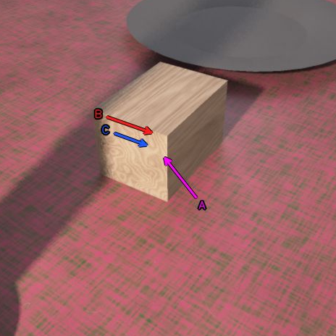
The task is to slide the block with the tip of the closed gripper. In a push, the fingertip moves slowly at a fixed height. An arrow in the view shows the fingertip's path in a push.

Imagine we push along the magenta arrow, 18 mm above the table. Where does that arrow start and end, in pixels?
From (196, 197) to (165, 158)

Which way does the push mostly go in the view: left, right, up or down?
up

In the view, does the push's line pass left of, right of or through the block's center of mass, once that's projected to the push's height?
Left of it

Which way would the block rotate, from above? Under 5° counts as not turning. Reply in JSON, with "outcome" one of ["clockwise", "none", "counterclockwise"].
{"outcome": "clockwise"}
